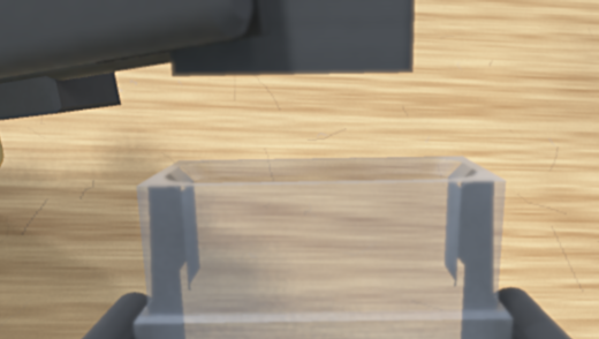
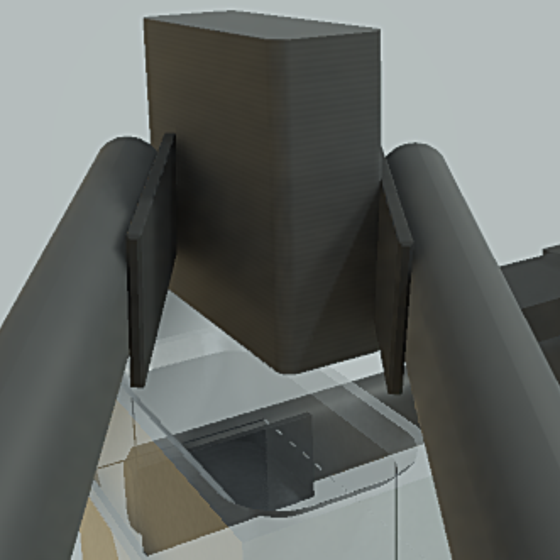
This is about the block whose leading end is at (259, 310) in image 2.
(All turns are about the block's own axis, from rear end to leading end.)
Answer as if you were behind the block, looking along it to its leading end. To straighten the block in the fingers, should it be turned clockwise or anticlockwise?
clockwise
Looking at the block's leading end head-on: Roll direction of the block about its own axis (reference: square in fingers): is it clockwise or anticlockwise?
clockwise
